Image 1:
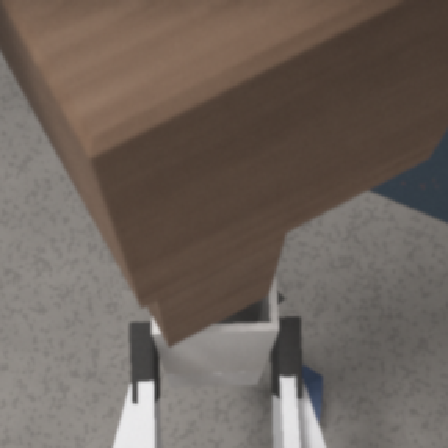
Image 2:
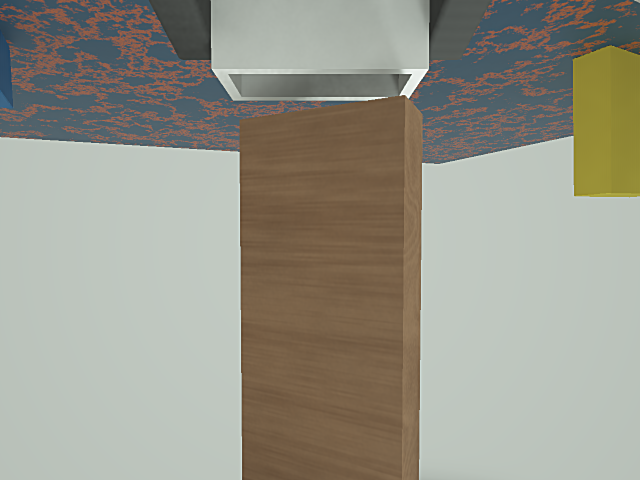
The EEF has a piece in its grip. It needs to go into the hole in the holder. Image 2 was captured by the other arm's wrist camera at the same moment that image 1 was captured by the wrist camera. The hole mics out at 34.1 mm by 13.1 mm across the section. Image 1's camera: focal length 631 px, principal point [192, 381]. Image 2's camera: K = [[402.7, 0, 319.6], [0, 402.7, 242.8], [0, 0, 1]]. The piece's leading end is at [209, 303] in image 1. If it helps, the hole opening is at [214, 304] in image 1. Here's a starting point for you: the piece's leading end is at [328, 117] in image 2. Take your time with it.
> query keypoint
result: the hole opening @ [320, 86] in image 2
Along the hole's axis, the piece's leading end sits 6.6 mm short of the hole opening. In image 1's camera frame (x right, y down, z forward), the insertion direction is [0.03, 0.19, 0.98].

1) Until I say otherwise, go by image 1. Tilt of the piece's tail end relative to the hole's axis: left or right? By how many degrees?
0.0°

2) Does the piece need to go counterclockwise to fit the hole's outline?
No
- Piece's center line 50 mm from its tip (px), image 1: [208, 231]
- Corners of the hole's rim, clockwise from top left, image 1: [158, 285], [268, 281], [270, 322], [159, 326]
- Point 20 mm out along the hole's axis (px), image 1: [214, 281]
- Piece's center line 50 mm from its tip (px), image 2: [328, 367]
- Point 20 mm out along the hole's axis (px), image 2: [320, 186]
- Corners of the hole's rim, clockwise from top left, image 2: [227, 73], [412, 73], [398, 96], [241, 96]
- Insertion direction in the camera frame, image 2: [0.00, -1.00, -0.04]
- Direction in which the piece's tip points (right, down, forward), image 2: [0.00, -1.00, -0.04]
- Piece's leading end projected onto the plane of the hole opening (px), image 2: [328, 83]
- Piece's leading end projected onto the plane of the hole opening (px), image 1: [209, 309]

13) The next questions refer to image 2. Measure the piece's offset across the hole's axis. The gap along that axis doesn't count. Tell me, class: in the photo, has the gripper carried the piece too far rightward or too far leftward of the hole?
It has carried it too far rightward.

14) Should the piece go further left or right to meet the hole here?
left
